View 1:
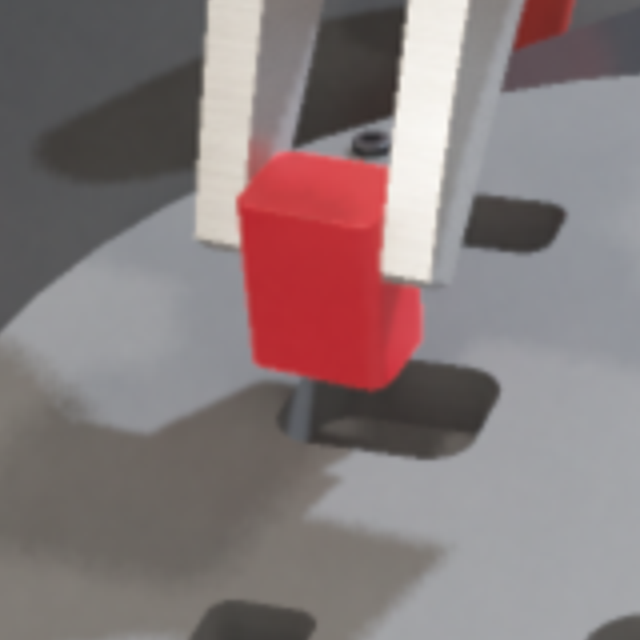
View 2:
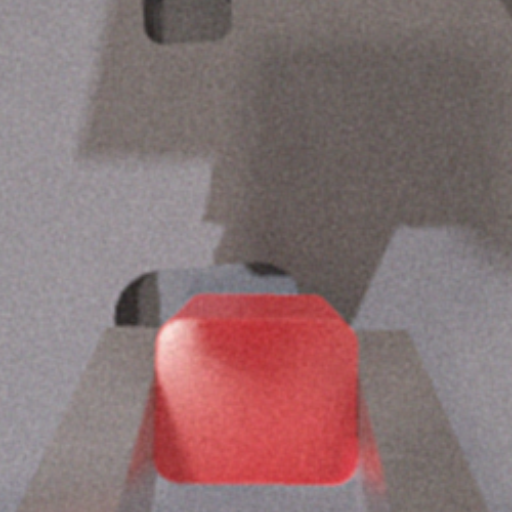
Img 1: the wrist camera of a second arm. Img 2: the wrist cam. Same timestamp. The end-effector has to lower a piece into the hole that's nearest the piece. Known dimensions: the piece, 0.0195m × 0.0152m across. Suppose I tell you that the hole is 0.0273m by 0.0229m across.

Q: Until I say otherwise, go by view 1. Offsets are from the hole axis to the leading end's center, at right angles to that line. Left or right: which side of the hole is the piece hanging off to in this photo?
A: left
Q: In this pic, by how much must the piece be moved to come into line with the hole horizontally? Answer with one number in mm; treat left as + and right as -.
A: -6.3 mm
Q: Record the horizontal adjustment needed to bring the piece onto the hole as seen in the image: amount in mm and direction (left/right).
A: 6.3 mm right
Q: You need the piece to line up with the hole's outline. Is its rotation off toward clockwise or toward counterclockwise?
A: It's off toward clockwise.
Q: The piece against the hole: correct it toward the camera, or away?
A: toward the camera
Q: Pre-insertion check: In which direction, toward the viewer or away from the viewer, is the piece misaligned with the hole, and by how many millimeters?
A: Away from the viewer, 2.2 mm
